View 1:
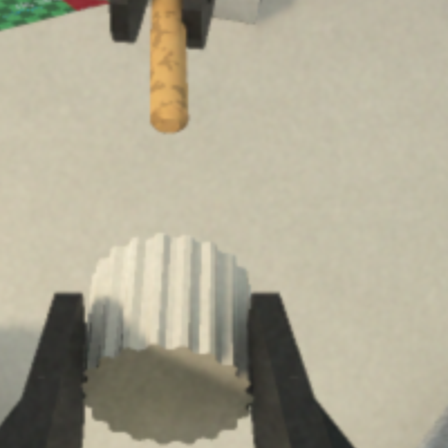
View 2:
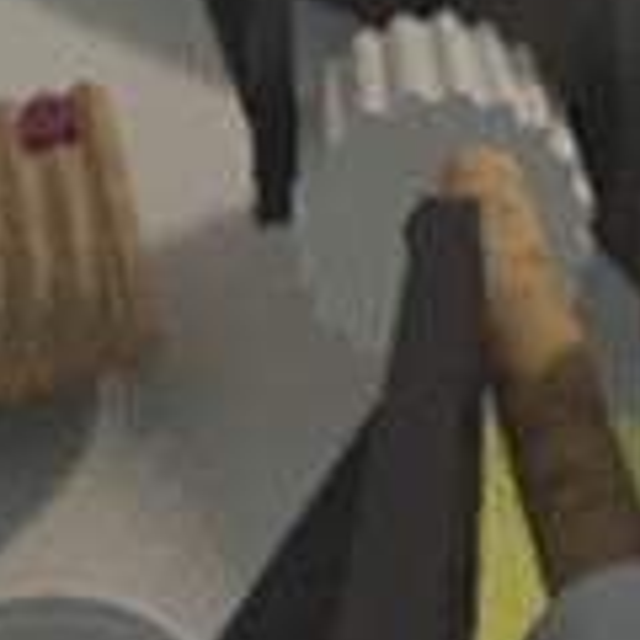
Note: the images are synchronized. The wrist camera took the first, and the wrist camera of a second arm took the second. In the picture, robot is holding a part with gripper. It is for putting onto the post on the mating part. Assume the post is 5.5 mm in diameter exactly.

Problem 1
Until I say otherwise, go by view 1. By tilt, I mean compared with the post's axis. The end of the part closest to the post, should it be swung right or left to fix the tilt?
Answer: It should be swung left.
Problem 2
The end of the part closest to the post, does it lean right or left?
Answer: It leans right.
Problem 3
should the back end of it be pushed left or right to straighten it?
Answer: right
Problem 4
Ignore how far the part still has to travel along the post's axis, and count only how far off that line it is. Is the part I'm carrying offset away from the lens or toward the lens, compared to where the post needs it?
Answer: It's offset away from the lens.
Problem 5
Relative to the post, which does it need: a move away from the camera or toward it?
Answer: toward
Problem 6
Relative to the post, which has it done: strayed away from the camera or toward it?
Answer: away
